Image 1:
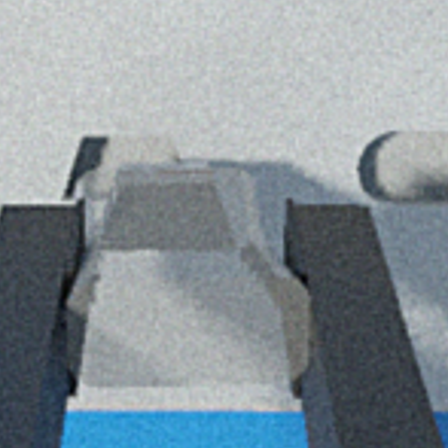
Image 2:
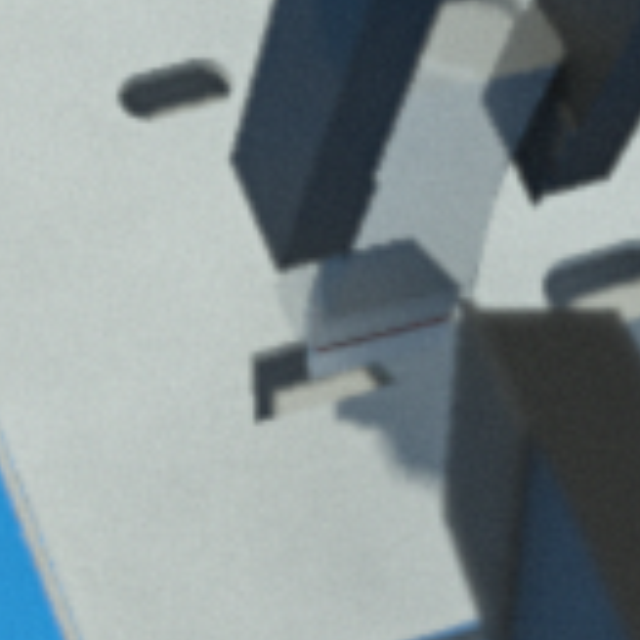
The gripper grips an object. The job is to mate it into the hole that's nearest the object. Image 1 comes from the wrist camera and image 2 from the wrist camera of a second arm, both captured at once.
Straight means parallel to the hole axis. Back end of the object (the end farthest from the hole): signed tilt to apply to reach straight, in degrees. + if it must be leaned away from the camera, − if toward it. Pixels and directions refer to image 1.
2°

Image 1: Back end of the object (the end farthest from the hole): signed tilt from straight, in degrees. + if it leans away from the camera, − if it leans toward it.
-2°

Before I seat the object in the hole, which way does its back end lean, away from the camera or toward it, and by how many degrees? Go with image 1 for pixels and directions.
Toward the camera, by 2 degrees.

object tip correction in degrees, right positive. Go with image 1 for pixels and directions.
4

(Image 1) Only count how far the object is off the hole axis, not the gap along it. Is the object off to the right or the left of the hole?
It's off to the right.

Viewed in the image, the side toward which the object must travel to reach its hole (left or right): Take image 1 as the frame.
Left
